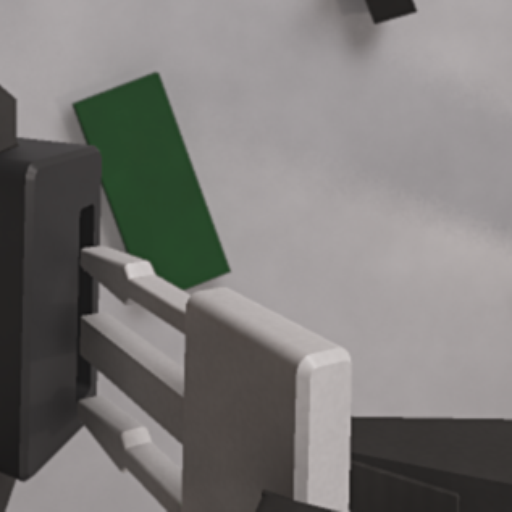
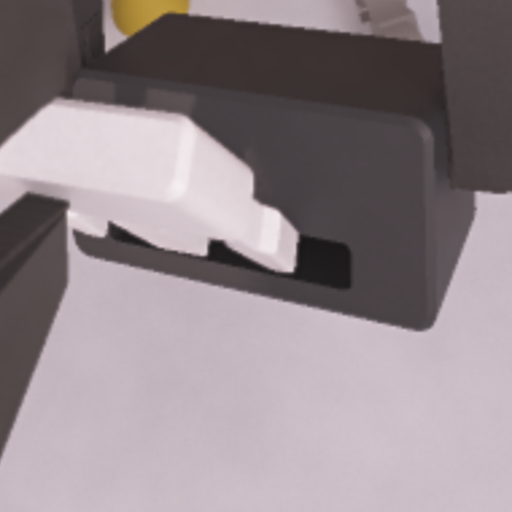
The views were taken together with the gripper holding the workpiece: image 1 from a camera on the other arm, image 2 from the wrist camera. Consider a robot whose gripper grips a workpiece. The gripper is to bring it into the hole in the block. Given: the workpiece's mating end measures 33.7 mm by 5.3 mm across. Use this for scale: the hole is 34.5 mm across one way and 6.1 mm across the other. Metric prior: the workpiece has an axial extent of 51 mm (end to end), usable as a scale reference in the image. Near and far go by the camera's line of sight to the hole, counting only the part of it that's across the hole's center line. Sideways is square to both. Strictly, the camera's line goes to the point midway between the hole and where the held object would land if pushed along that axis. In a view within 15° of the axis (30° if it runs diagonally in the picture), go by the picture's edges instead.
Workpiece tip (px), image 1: (91, 331)
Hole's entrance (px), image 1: (85, 301)
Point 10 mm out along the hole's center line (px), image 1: (137, 314)
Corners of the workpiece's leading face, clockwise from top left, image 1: (80, 248), (106, 245), (103, 413), (77, 419)
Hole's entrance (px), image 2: (223, 241)
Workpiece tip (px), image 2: (187, 231)
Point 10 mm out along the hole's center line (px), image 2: (197, 274)
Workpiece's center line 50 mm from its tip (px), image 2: (22, 134)
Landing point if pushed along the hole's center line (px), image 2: (192, 225)
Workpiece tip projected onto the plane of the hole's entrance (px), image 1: (81, 329)

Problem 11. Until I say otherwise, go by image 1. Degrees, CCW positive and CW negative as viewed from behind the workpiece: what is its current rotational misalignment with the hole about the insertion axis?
2°

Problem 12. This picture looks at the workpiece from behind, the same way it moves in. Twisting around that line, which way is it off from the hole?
Counterclockwise.

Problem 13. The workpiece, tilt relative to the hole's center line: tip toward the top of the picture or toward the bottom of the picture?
Up

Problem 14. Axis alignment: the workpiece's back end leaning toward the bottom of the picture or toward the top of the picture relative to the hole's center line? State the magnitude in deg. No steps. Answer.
Down, 14°

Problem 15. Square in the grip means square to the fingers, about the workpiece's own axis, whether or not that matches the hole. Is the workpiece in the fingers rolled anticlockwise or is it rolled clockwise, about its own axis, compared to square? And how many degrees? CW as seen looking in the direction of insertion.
Anticlockwise, 3°

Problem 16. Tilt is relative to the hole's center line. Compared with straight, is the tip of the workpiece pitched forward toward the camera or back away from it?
The tip is pitched back away from the camera.

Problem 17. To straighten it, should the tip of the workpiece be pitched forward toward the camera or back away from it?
The tip should be pitched forward toward the camera.
